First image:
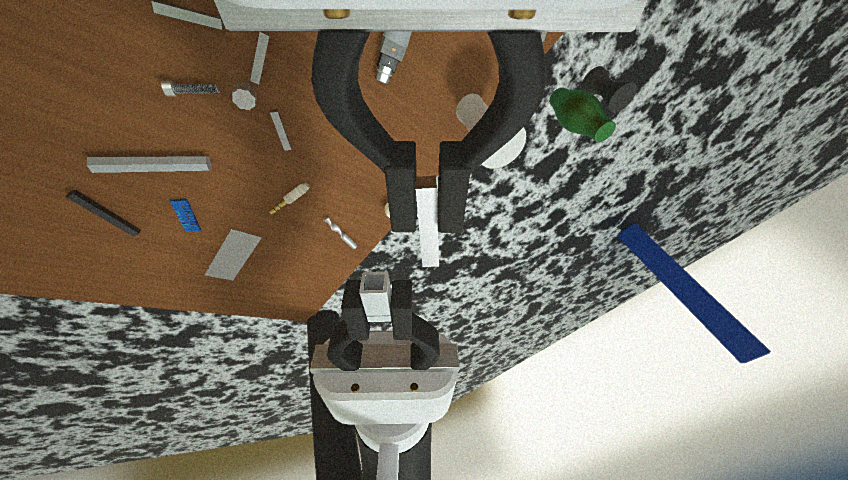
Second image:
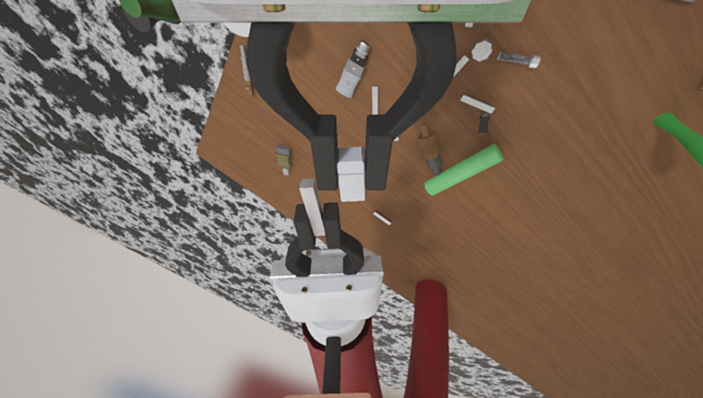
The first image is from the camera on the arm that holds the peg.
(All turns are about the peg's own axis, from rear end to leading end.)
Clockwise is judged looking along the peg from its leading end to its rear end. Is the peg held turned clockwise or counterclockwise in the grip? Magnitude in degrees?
Clockwise, 3°
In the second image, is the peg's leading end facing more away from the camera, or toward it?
Toward
